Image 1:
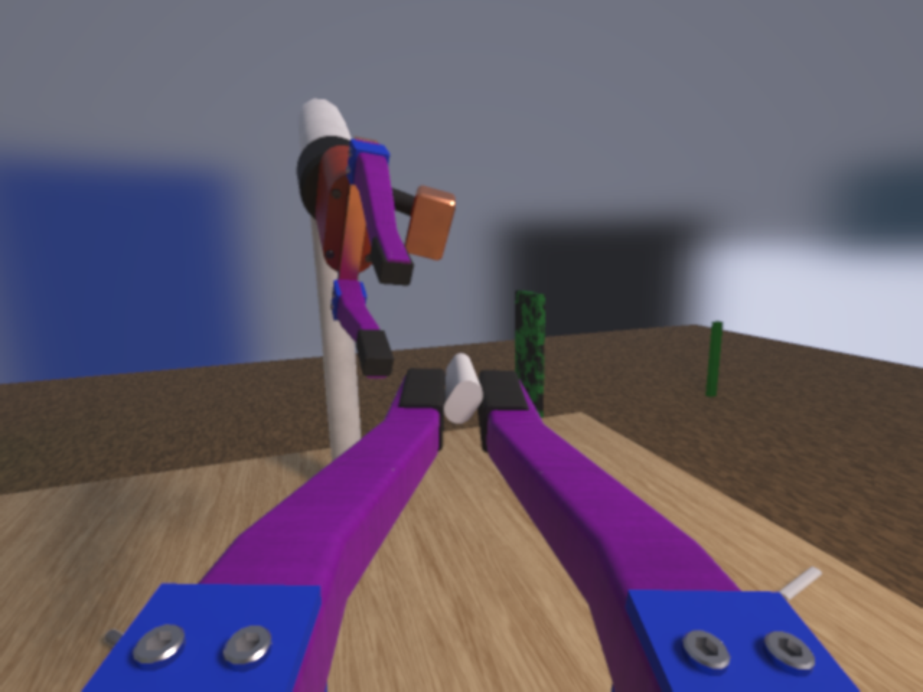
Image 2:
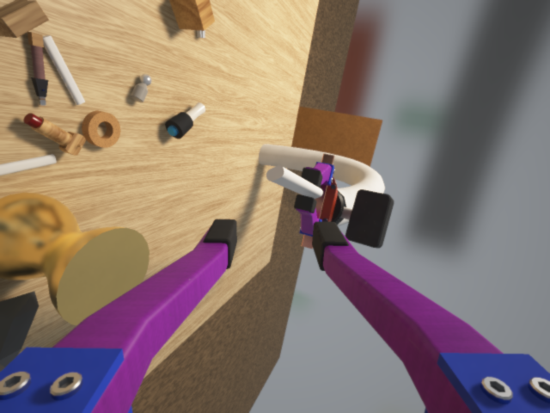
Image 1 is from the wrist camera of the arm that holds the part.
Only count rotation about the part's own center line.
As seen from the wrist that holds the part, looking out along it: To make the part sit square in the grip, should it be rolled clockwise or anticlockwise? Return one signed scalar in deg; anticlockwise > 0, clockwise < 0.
31

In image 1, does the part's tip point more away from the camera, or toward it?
Away
